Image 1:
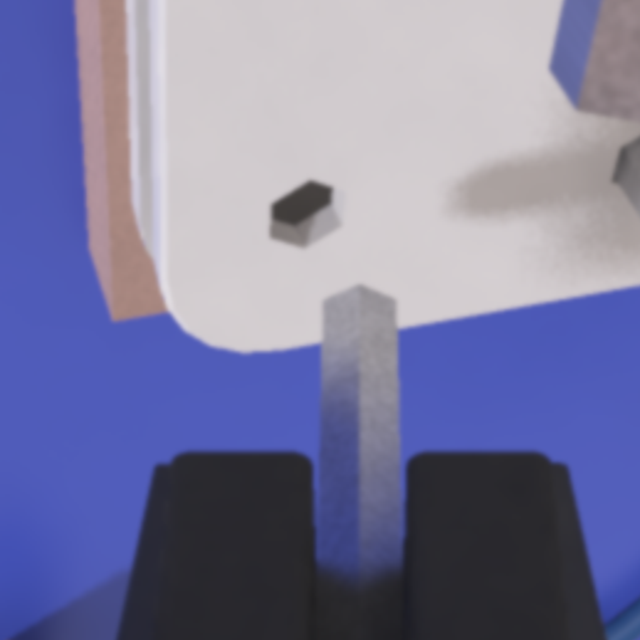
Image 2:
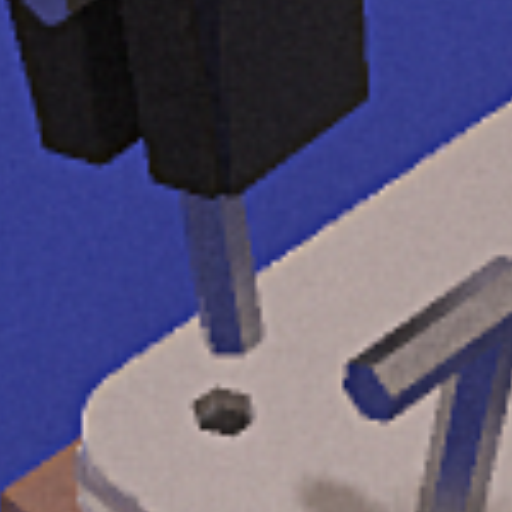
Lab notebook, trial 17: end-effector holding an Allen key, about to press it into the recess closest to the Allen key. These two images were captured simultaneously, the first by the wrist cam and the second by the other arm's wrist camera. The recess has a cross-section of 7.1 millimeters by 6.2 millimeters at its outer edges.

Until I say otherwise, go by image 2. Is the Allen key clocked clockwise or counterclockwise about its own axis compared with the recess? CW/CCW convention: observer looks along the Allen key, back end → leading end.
counterclockwise

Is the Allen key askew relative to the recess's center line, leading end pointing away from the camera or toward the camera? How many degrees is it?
toward, 13°

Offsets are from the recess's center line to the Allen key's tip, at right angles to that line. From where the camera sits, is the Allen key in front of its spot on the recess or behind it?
in front

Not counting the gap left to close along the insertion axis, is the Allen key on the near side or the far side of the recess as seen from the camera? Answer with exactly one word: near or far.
near

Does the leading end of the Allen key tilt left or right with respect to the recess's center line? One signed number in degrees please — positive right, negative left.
13
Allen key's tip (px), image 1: (359, 311)
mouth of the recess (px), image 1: (307, 215)
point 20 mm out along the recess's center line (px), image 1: (391, 394)
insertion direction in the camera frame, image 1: [-0.28, -0.74, 0.61]
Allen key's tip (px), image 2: (234, 343)
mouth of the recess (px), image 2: (224, 411)
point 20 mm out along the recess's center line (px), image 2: (240, 273)
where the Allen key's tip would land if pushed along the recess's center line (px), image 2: (225, 417)
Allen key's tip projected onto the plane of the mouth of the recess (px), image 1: (315, 218)
